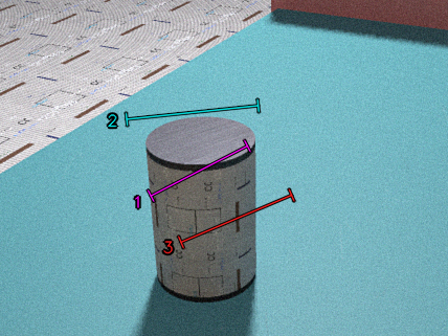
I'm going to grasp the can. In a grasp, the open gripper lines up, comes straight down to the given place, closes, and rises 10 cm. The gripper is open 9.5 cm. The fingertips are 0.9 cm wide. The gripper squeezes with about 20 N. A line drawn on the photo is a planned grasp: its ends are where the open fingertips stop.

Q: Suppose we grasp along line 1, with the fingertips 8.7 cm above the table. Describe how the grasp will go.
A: It's held firmly, and lifts cleanly.
